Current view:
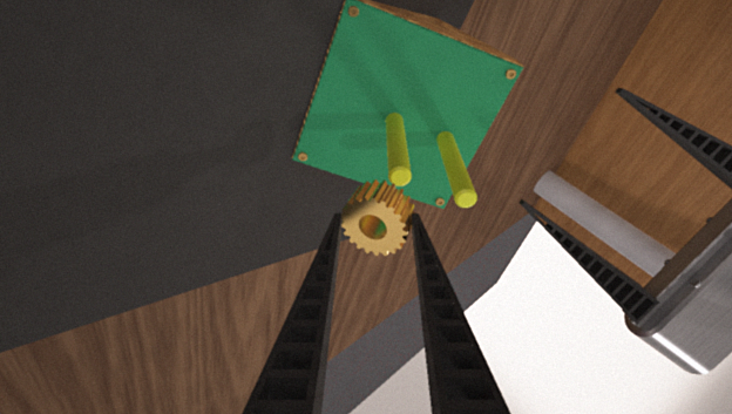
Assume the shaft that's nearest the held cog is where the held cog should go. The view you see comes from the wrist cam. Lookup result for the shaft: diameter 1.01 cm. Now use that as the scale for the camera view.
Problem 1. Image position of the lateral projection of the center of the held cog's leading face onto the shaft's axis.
x=402, y=199
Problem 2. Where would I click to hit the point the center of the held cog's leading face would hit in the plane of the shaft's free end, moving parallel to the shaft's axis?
x=382, y=186
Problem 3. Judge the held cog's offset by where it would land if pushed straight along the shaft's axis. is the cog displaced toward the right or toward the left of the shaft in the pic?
toward the left
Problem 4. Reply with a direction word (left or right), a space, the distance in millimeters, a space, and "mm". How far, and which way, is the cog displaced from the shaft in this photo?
left 7.9 mm
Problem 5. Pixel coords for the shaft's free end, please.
x=399, y=177
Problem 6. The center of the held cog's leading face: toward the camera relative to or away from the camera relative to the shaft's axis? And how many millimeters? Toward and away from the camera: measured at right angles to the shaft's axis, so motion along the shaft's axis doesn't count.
3.8 mm away
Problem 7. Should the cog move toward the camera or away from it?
toward
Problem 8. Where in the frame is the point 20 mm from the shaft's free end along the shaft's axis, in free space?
x=402, y=204
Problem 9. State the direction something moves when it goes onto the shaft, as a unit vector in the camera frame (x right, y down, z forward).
[0.00, -0.44, 0.90]
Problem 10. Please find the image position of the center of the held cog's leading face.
x=383, y=208
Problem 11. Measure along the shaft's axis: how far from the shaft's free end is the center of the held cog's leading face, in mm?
16.2 mm
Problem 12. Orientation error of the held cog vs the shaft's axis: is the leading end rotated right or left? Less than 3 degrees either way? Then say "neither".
right
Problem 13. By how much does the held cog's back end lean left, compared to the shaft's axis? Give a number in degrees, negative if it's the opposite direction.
19
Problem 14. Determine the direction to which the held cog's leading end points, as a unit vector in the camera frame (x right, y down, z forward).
[0.32, -0.41, 0.85]
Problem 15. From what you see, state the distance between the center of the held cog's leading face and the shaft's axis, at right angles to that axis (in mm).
8.7
